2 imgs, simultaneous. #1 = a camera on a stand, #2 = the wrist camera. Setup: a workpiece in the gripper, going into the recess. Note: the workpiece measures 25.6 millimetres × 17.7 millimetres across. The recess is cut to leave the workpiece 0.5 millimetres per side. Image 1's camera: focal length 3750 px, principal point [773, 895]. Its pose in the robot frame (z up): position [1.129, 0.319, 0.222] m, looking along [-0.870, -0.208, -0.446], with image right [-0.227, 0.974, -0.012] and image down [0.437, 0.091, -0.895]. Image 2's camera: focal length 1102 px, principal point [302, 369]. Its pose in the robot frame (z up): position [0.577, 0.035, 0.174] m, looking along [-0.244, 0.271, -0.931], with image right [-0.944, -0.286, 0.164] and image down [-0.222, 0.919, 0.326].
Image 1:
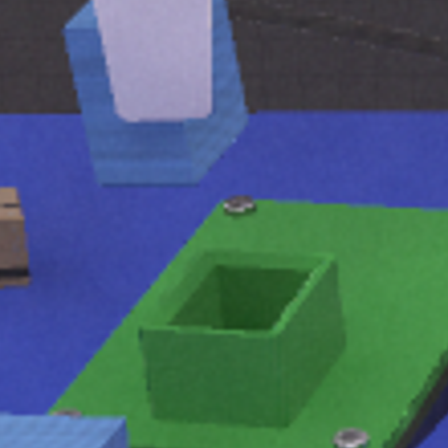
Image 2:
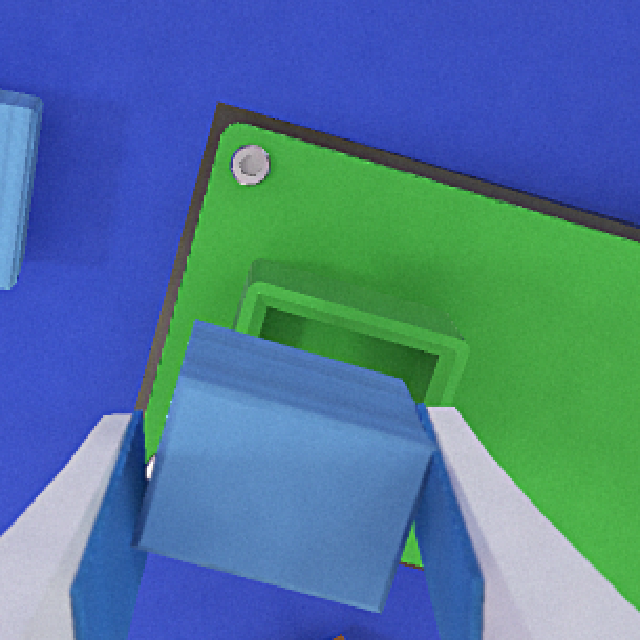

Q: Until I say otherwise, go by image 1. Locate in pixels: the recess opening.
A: [238, 290]
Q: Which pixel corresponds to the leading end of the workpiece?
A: [174, 157]
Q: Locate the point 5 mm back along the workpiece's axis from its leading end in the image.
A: [169, 130]
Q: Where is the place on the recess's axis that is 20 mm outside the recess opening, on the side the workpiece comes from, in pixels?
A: [223, 183]
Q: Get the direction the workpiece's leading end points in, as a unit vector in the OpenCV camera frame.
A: [0.10, 0.82, 0.56]
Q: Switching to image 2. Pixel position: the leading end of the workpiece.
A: [278, 417]
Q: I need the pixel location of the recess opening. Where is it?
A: [336, 393]
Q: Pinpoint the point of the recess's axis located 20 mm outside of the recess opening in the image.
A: [344, 441]
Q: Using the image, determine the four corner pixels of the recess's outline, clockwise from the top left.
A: [267, 309], [441, 359], [402, 473], [232, 427]
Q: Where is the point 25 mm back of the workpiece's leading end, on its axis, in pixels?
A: [283, 487]
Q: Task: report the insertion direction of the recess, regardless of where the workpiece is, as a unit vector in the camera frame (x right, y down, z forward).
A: [-0.02, -0.29, 0.96]
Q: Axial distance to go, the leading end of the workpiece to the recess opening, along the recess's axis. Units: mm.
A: 29.0 mm
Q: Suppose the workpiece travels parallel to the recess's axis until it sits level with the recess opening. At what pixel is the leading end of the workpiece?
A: [277, 351]
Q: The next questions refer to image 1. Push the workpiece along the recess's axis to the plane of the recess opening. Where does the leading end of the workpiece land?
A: [197, 314]
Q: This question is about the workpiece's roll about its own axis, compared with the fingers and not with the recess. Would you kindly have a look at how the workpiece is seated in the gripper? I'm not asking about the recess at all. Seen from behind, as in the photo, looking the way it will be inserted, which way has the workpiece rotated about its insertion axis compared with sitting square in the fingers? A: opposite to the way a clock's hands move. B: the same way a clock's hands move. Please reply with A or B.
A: B
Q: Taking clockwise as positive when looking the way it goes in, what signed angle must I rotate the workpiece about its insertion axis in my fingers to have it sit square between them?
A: -18°
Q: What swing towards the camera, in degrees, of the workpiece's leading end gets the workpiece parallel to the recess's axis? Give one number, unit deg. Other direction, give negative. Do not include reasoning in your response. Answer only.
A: -1
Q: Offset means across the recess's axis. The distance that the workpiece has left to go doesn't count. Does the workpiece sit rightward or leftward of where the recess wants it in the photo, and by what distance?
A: Leftward, 7.5 mm
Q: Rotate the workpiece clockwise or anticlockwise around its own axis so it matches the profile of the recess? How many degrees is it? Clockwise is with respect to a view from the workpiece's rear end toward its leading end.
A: 0°
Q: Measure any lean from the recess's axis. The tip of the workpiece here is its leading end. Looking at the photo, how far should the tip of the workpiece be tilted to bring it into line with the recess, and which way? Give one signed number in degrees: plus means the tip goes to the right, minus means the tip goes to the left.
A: -3°
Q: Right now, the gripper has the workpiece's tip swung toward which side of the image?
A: Right
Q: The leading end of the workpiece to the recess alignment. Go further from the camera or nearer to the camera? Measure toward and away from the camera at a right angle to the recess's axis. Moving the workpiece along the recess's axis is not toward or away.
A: Further
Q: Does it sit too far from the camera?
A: No.
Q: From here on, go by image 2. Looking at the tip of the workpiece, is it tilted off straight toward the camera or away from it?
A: Away
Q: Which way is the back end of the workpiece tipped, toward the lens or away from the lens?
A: Toward the lens
